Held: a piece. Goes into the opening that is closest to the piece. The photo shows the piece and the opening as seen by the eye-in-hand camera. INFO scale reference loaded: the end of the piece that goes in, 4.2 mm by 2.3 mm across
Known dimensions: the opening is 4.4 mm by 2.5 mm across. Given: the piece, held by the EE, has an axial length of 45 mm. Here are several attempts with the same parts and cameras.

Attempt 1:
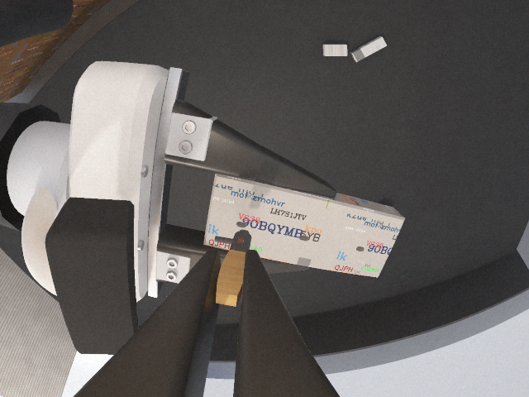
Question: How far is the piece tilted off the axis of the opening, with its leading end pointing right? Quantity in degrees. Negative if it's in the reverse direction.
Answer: 2

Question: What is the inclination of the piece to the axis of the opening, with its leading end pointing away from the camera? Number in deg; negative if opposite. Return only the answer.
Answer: 1

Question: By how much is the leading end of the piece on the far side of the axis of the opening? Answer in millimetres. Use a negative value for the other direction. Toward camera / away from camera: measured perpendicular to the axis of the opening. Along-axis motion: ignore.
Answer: 0.3
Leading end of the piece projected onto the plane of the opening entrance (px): [245, 226]

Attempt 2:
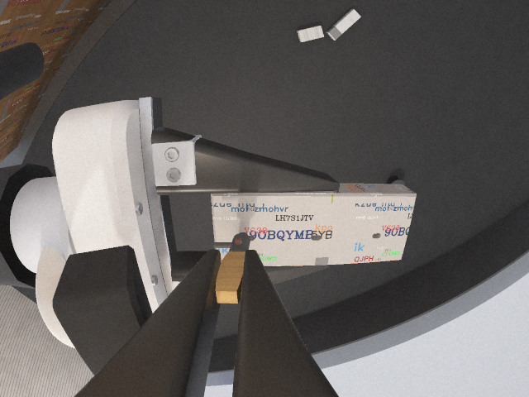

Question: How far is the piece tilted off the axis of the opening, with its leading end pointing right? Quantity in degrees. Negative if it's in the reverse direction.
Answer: 3

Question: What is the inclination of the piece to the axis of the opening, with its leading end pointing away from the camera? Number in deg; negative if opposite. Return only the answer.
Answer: 5

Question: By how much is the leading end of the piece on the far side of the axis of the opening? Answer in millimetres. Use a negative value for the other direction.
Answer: -1.8
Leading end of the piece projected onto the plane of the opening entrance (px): [243, 234]

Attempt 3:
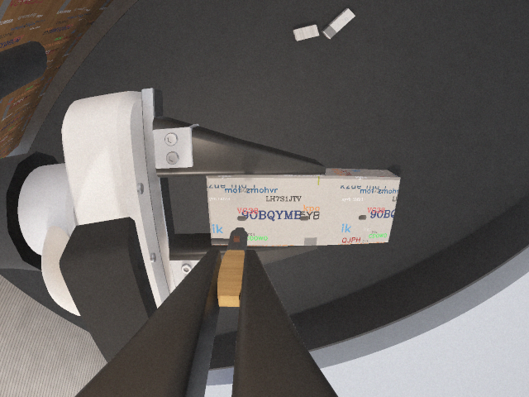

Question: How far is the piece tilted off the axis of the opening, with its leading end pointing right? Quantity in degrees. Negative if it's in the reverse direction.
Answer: 0

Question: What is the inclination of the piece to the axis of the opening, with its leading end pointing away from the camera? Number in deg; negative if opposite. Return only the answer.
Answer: 0

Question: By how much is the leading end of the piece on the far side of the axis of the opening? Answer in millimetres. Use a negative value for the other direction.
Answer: 0.0
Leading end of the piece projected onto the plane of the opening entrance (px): [241, 218]

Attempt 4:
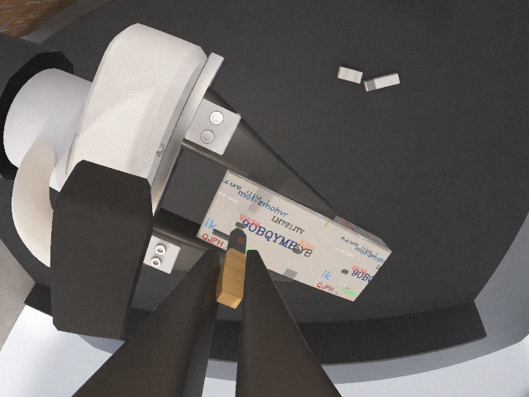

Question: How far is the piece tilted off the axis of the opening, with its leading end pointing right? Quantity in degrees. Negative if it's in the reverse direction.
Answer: 0

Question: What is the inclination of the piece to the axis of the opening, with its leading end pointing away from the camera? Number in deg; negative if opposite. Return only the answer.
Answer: 0

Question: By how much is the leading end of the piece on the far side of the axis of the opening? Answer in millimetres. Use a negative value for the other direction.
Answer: 0.1
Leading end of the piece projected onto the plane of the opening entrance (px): [240, 225]

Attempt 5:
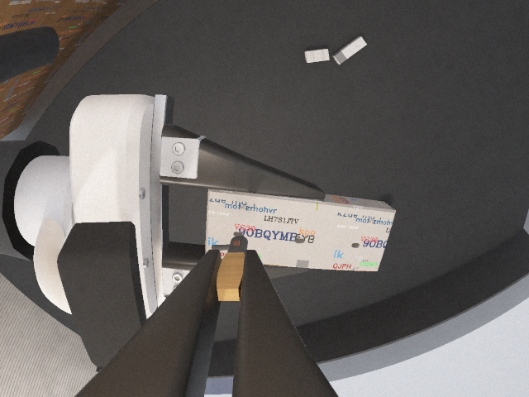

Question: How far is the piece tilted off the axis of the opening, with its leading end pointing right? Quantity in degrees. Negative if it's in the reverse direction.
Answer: 1

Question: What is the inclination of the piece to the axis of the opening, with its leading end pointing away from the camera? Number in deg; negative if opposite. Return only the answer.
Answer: 4

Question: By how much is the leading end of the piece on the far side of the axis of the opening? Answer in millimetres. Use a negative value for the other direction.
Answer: -3.5
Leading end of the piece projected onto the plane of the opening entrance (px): [241, 228]

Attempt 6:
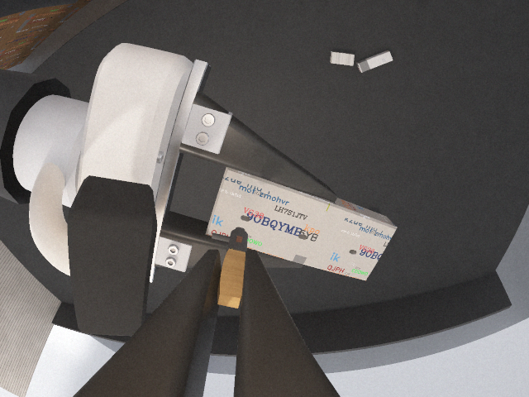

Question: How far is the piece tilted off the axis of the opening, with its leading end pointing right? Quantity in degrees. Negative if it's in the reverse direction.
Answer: 0

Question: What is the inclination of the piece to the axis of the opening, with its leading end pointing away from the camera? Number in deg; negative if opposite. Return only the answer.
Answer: 0
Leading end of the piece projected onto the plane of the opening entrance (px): [242, 218]

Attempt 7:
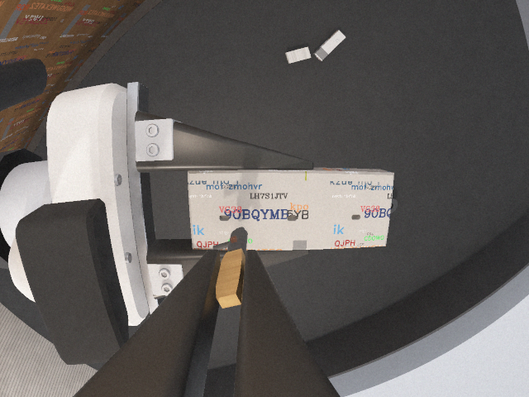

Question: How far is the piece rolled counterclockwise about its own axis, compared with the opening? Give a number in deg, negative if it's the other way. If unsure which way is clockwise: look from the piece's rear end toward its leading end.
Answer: 19

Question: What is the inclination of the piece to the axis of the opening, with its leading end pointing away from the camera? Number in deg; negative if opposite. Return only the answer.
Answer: -8

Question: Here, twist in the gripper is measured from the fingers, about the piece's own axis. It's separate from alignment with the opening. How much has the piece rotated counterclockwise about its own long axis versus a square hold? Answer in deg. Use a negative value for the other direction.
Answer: 19

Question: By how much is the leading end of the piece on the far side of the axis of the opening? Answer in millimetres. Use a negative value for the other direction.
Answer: 1.8
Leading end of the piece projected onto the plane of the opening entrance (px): [240, 227]

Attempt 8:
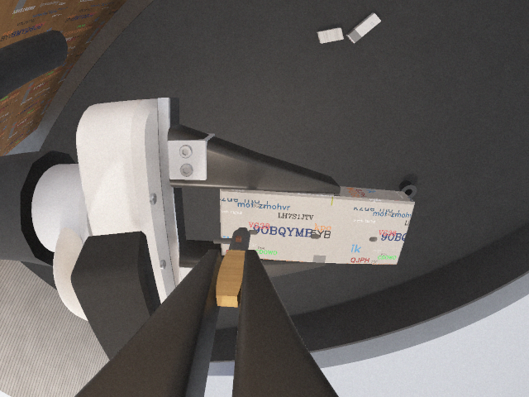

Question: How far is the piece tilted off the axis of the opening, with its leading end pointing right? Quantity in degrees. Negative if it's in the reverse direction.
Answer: -2

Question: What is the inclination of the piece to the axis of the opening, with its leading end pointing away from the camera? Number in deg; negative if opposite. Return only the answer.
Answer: 2

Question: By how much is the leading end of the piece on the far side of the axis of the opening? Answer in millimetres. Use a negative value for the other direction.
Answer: -5.7
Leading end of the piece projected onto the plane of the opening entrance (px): [246, 219]
